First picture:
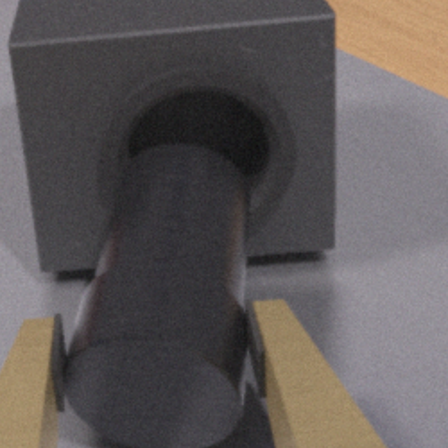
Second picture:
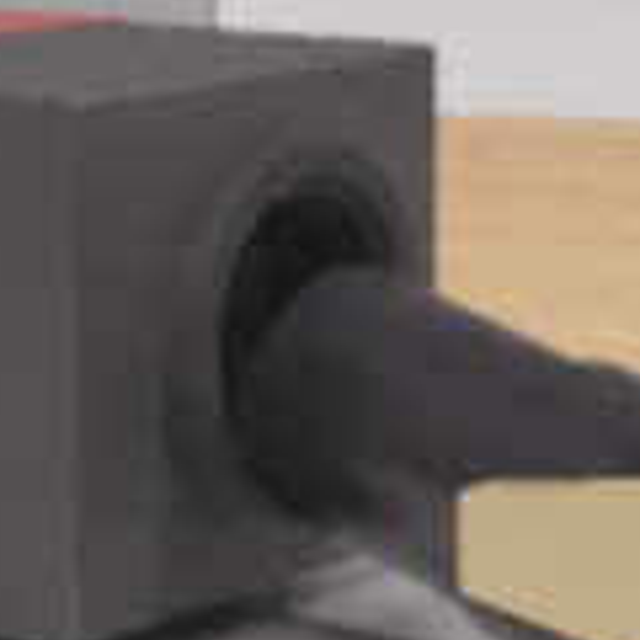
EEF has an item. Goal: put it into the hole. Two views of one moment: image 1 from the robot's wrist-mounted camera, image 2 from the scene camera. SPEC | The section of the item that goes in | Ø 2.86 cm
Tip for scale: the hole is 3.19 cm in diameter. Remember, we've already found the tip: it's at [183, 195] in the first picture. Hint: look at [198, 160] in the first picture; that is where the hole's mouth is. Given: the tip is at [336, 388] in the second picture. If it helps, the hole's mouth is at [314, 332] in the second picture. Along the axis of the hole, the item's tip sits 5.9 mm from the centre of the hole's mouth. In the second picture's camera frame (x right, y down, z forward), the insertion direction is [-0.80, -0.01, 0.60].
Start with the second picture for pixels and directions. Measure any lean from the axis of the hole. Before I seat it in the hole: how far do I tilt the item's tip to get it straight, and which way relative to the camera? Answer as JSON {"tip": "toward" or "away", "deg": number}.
{"tip": "toward", "deg": 9}
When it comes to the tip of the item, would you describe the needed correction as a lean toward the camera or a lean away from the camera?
Toward
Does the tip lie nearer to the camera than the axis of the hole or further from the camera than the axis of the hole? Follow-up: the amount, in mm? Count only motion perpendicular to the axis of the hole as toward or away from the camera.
nearer, 2.9 mm
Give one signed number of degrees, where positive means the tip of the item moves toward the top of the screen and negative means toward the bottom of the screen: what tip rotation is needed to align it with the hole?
-14
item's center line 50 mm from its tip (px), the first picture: [151, 389]
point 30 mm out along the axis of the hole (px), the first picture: [214, 233]
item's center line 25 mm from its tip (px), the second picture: [493, 468]
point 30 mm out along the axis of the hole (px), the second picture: [540, 360]
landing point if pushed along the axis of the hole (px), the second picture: [293, 382]
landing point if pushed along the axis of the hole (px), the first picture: [181, 182]
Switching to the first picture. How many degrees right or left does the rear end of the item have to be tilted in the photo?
13° right.
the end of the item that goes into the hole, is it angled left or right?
right
